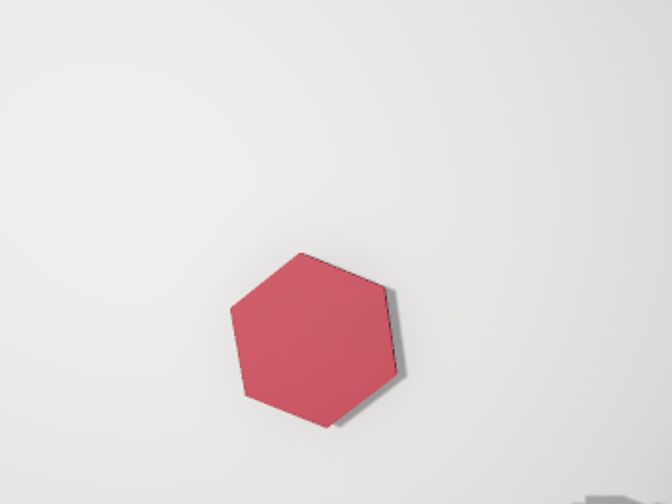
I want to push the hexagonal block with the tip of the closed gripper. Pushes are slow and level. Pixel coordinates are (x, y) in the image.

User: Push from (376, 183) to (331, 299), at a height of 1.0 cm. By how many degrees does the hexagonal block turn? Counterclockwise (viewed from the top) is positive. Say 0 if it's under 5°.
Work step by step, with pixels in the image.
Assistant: In the image, it goes mostly down.
The center of mass is at (315, 340).
The push's line passes through the center of mass.
Pushing down, through the center of mass, slides it with almost no turn.
Answer: 0
